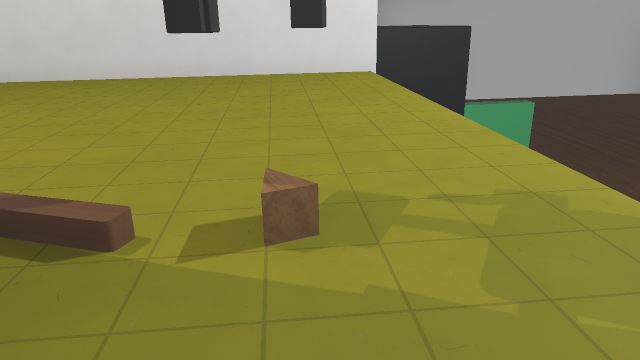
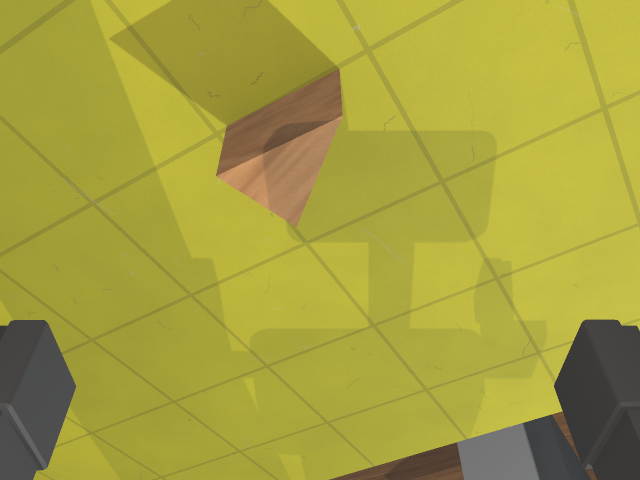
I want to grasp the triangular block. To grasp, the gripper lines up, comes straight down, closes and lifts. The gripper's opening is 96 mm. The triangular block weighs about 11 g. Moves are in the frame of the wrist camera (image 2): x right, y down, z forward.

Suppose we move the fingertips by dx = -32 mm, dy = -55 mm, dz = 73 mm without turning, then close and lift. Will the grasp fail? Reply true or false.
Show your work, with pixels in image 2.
Open fingertips: [60, 135] and [367, 135]
Their height above the table: 14 mm
Way in: clear.
The fingers overlap it by 15 mm from their tips.
Width at the pads: 25 mm
Once gripped, the pads press on it about 20° from head-on.
Weight: about 11 g
Center of mass: [285, 149], 5 mm horizontally from the middle of where it's gripped
The pads can hold that.
Answer: false

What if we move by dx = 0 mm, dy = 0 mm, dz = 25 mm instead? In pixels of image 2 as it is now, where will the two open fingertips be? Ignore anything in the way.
[110, 334] and [521, 333]

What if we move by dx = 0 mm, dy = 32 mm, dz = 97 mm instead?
[181, 391] and [453, 390]

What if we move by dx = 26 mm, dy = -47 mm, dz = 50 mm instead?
[238, 148] and [587, 149]
